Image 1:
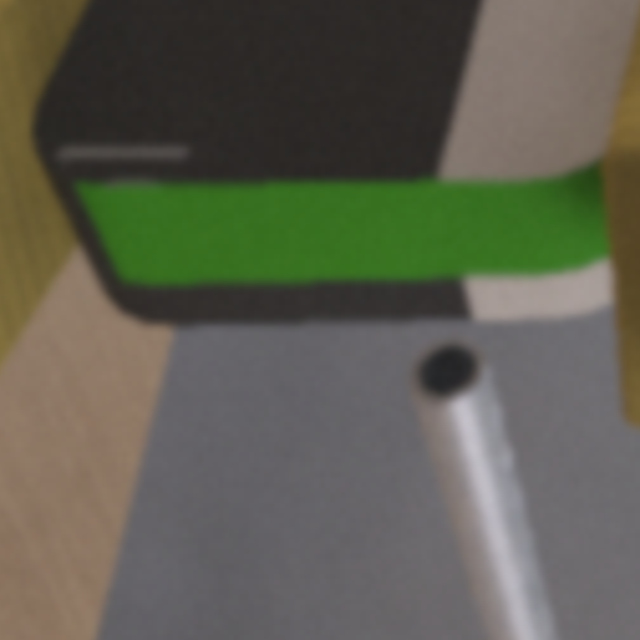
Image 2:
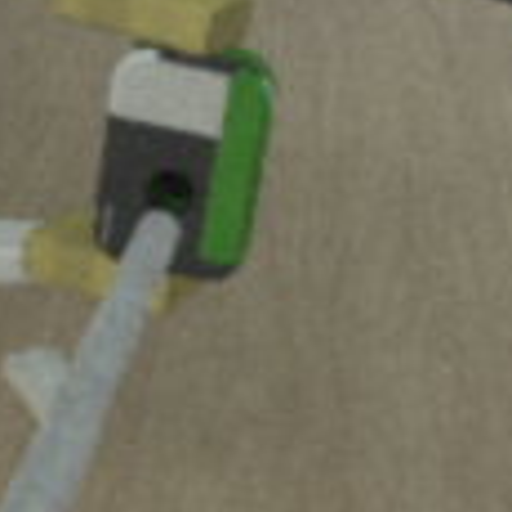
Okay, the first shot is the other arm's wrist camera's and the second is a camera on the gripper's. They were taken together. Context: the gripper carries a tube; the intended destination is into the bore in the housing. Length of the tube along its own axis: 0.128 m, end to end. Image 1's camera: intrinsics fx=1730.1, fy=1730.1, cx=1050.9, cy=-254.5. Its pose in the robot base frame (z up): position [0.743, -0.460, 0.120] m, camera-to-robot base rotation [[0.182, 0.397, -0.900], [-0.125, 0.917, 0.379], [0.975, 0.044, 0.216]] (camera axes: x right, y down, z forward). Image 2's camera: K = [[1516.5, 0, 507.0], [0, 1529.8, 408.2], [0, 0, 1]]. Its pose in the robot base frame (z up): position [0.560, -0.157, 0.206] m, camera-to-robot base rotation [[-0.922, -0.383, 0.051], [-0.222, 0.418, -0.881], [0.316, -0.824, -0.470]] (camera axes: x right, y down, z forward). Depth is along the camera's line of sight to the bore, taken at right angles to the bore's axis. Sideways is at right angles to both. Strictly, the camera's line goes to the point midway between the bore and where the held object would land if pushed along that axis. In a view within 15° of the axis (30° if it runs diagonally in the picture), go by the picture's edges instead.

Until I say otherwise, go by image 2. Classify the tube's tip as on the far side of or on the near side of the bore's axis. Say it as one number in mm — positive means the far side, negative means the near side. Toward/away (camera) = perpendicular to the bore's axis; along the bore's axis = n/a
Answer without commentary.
-3
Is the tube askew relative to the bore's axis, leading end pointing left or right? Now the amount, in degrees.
0°
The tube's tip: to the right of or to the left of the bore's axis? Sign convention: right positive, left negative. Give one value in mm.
1
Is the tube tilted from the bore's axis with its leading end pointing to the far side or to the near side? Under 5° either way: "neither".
neither
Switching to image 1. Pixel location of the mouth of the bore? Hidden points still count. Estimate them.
(346, 184)
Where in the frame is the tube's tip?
(447, 369)
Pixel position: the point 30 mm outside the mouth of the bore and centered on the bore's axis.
(419, 411)
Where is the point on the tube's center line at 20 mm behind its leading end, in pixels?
(482, 494)
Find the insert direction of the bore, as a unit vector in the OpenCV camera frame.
[0.06, -0.78, -0.63]
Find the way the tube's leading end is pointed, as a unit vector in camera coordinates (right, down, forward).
[0.07, -0.78, -0.63]
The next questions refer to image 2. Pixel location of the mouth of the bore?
(170, 195)
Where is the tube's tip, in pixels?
(159, 230)
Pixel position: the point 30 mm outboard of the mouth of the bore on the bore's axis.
(143, 254)
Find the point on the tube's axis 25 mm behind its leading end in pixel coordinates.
(132, 289)
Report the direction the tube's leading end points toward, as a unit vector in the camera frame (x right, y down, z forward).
[-0.07, -0.42, 0.91]
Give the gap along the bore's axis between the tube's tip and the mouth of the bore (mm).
26 mm
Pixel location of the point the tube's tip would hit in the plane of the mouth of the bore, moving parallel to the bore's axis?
(180, 181)
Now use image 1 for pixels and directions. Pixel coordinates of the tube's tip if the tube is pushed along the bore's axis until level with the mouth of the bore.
(389, 168)
